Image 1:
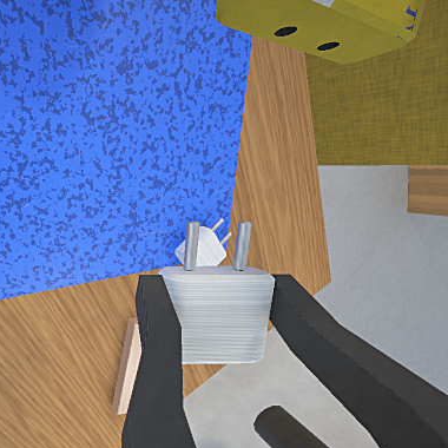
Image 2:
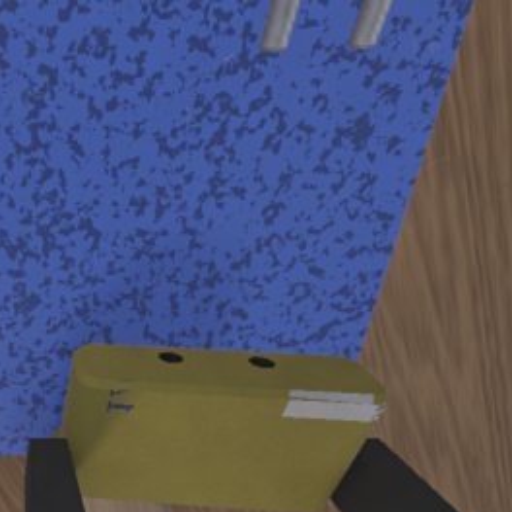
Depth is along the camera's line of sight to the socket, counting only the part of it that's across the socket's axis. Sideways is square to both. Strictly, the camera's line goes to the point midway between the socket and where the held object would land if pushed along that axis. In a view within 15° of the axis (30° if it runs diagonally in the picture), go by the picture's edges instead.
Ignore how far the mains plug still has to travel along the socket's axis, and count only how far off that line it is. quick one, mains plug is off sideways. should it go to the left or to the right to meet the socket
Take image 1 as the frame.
to the right
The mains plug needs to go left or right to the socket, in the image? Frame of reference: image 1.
Right
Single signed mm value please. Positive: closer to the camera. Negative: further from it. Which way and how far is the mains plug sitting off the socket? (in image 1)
-6.1
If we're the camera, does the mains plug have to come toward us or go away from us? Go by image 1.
toward us
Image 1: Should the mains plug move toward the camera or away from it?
toward
